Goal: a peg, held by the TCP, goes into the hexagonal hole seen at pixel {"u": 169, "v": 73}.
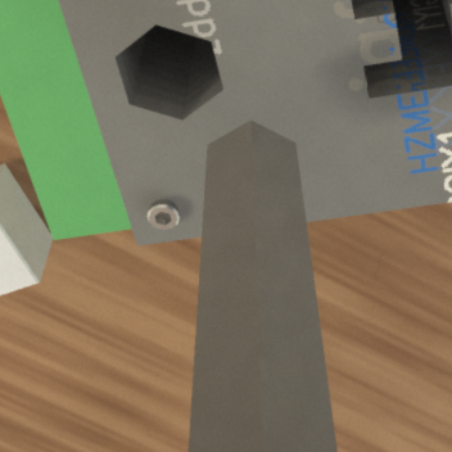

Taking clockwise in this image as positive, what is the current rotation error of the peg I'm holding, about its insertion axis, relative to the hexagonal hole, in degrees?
+10°
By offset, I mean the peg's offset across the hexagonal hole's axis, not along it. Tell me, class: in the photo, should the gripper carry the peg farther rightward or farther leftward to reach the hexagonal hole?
It should carry it farther leftward.
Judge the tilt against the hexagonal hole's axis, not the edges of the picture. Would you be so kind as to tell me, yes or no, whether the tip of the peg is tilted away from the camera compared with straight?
Yes
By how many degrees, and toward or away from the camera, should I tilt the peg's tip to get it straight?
12 degrees, toward the camera.
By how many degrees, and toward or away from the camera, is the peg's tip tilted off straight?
12 degrees, away from the camera.
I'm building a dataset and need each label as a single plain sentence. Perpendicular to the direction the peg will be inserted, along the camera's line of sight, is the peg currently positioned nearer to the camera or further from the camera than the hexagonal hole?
It is positioned further from the camera.
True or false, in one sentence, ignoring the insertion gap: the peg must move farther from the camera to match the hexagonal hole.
False, it must not move farther from the camera.
